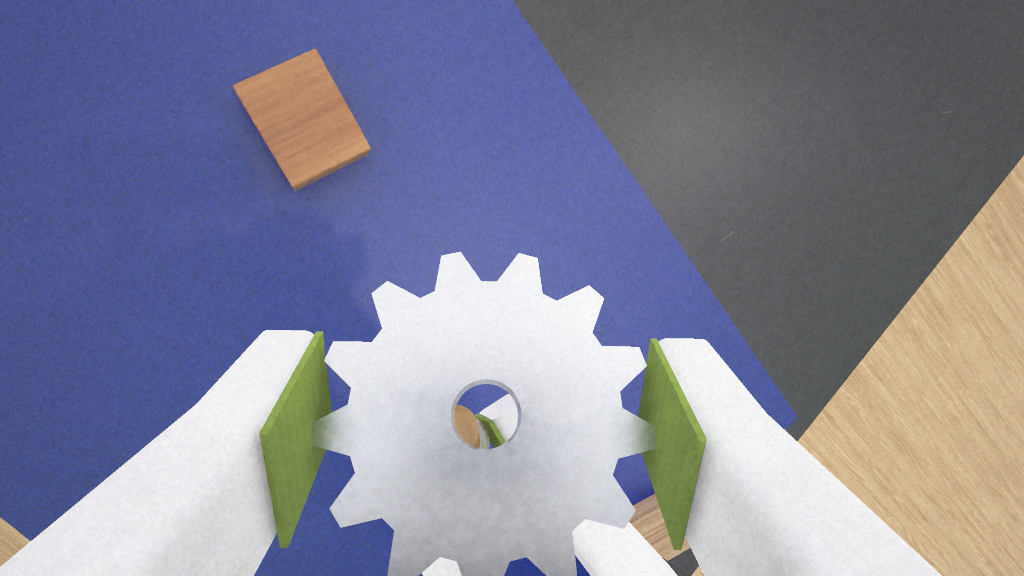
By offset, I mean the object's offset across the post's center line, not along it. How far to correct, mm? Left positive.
7 mm
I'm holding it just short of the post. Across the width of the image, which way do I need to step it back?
To the left.
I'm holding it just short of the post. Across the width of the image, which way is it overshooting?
To the right.
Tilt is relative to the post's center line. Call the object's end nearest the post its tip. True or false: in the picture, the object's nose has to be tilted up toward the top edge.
False
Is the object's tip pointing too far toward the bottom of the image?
No
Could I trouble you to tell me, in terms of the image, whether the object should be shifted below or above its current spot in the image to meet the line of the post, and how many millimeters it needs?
Above, 1 mm
